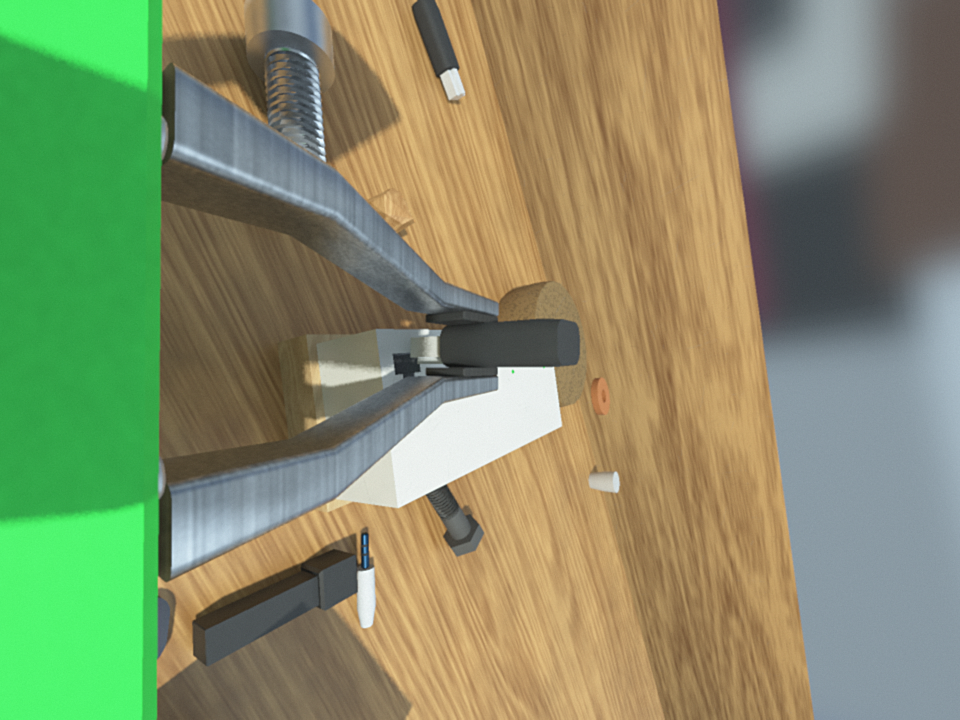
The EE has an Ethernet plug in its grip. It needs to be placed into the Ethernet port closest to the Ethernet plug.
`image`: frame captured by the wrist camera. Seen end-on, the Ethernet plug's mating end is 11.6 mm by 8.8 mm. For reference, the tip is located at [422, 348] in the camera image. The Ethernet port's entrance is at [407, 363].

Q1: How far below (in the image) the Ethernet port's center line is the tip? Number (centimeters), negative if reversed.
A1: -0.4

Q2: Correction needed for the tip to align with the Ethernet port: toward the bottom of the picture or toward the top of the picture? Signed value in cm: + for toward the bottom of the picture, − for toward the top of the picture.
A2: 0.4

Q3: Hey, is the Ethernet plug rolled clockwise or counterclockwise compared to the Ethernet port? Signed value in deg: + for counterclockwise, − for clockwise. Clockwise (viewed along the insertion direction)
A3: -4

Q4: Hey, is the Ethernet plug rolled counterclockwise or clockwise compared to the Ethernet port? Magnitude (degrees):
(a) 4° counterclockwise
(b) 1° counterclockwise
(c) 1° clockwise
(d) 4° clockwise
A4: d

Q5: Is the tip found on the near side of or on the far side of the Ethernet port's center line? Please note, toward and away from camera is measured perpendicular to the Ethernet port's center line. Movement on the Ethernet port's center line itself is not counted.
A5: far side

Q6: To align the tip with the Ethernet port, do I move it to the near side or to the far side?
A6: near side

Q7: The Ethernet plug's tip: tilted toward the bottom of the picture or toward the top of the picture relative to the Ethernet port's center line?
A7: up

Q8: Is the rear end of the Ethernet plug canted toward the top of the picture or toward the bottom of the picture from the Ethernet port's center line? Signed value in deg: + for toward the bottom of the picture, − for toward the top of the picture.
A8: 6

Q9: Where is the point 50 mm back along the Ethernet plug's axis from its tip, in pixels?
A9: [556, 343]

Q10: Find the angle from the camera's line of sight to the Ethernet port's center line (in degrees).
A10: 45°

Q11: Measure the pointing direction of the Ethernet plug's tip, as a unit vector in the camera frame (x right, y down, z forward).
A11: [-0.82, 0.01, 0.57]

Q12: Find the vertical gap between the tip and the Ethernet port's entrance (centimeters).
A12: 0.2 cm

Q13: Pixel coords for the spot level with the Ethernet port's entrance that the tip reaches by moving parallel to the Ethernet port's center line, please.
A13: [418, 348]
